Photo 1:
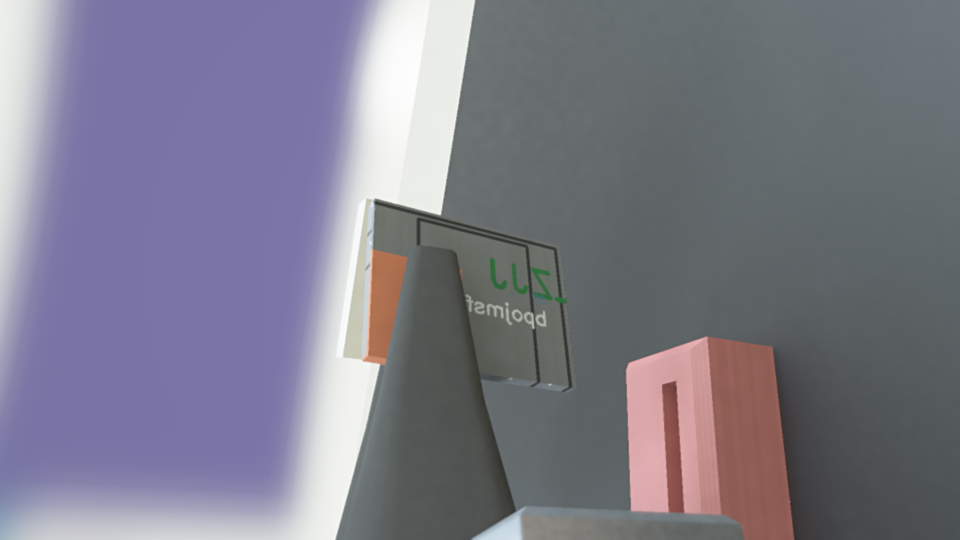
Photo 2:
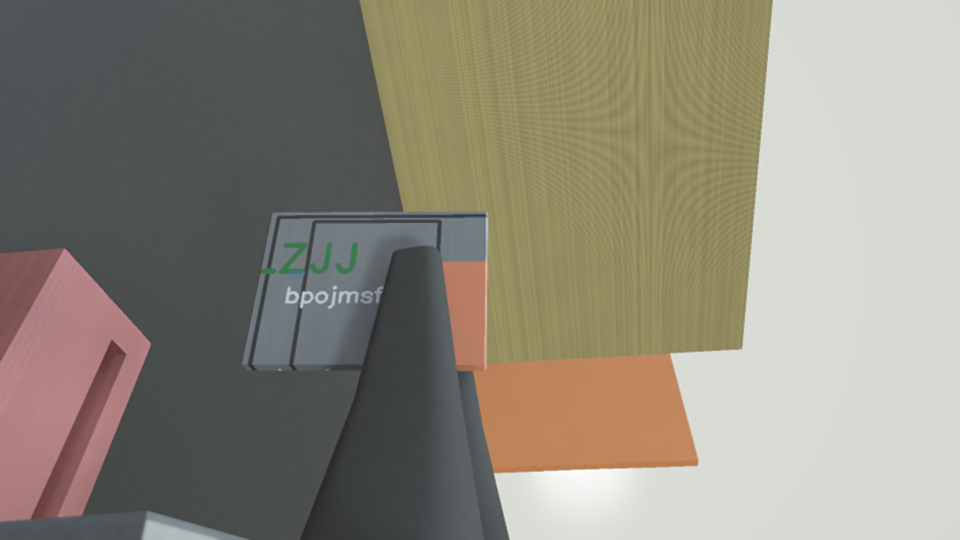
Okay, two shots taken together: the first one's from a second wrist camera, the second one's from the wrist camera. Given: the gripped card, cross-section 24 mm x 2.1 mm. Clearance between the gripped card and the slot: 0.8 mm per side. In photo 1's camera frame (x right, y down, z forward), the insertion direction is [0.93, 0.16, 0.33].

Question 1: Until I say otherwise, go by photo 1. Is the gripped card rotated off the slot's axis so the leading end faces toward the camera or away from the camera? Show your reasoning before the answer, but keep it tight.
Leading end at (565, 316)
30 mm back along its center line: (381, 277)
If it were straight, that would be at (374, 285)
The difference has a component of 5.5 px toward the camera
At about 1.66 px/mm, that's 5.5 / 1.66 = 3.3 mm
Its tail end leans asin(3.3 / 30) = 6° that way, so its leading end points away from the camera
=> Away

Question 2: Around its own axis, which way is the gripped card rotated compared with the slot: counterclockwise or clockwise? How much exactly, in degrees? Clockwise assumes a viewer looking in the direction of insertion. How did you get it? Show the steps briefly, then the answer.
Across its leading end, its midline runs from (557, 249) to (573, 390)
Matched to the slot, that would run from (565, 244) to (564, 393)
So it's rolled about 10° counterclockwise
=> 10° counterclockwise

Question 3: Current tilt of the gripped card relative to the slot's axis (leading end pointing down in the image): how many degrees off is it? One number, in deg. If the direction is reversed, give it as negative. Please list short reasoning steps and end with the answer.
Leading end at (565, 316)
30 mm back along its center line: (381, 277)
If it were straight, that would be at (374, 285)
The difference has a component of 6.4 px up in the image
At about 7.24 px/mm, that's 6.4 / 7.24 = 0.9 mm
Its tail end leans asin(0.9 / 30) = 2° that way, so its leading end points down in the image
=> 2

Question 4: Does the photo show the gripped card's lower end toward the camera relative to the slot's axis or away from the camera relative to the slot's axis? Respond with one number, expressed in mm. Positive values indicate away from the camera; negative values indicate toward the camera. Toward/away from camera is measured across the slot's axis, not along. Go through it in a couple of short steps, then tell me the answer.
Photo 1: leading end at (565, 316), slot at (673, 466)
Photo 2: leading end at (259, 287), slot at (81, 433)
Let g be the gap along the axis, d the offset away from photo 1's camera, and s the offset downward in photo 1
s ≈ -20.7 mm
In photo 1 it looks 16.2 mm out along the axis: 0.8 g + 0.59 d + 0.07 s = 16.2
In photo 2 it looks 20.4 mm out along the axis: 0.79 g - 0.46 d - 0.4 s = 20.4
Solving: g = 18.3 mm, d = 5.1 mm
=> 5.1

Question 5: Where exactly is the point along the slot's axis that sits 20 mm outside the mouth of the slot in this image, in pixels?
(556, 457)

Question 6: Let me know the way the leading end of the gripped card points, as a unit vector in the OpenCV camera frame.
[0.88, 0.20, 0.43]

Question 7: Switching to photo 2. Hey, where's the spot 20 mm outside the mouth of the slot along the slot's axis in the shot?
(233, 426)

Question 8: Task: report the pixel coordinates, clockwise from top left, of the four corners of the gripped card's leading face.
(271, 212), (275, 220), (245, 370), (240, 364)

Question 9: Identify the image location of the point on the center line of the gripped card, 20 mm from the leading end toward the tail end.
(401, 286)

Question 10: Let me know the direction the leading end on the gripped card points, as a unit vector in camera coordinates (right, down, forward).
[-1.00, 0.00, 0.04]

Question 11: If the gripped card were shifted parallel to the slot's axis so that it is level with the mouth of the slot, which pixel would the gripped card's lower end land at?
(139, 296)

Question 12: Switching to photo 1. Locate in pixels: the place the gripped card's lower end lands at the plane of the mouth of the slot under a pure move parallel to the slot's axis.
(664, 331)
